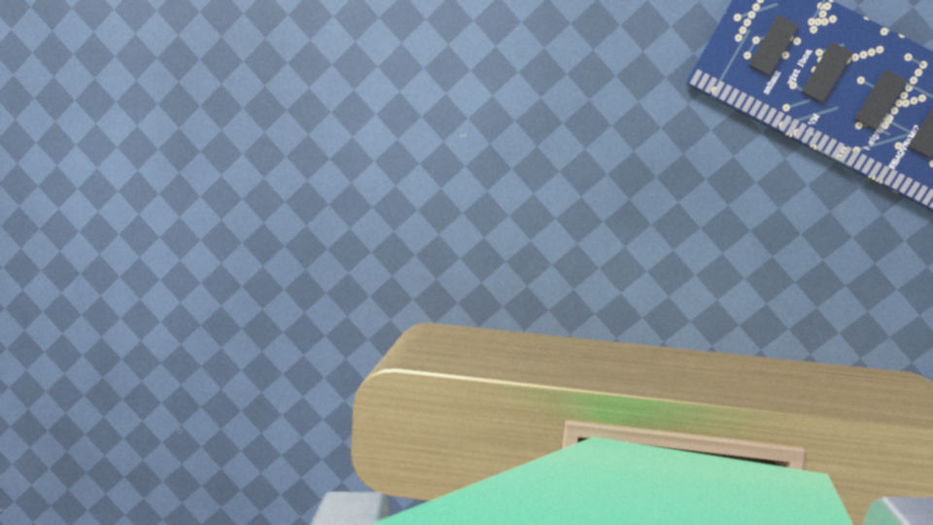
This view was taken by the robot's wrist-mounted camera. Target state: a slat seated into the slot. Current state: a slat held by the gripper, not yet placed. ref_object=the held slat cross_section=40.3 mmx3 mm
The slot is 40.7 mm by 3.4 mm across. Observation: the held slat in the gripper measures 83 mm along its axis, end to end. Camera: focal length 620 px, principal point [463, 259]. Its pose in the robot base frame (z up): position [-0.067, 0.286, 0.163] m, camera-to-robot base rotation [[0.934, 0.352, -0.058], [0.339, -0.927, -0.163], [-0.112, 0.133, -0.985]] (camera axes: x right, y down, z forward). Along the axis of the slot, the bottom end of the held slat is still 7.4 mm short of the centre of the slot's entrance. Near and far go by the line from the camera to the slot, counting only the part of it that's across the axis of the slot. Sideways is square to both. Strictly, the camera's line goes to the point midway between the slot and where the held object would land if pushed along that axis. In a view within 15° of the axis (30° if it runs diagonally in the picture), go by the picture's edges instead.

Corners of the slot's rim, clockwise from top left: [577, 436], [790, 461], [787, 478], [576, 452]
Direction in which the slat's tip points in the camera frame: [0.44, 0.15, 0.88]
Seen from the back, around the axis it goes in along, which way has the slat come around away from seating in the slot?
Counterclockwise
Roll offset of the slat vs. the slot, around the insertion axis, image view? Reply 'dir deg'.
ccw 3.5
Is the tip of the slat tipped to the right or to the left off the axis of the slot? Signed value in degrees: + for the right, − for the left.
9.5
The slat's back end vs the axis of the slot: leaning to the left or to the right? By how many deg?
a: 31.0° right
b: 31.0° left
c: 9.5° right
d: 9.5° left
d
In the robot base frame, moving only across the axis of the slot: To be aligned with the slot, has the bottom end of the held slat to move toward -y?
Yes
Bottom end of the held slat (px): [700, 462]
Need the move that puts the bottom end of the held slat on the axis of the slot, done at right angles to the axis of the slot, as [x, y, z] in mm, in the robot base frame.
[-0.7, -3.0, 0.0]
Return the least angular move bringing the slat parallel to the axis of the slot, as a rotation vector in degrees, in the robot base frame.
[8, 25, 0]
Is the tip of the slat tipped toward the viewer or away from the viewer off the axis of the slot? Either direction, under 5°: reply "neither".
Away
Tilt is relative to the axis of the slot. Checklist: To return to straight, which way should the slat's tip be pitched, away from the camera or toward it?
The tip should be pitched 24.2° toward the camera.
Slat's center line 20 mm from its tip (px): [687, 479]
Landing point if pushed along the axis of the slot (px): [690, 445]
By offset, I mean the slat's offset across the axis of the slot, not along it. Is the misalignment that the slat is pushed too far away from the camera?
No
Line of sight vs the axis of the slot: 27.5°
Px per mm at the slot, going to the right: 5.1
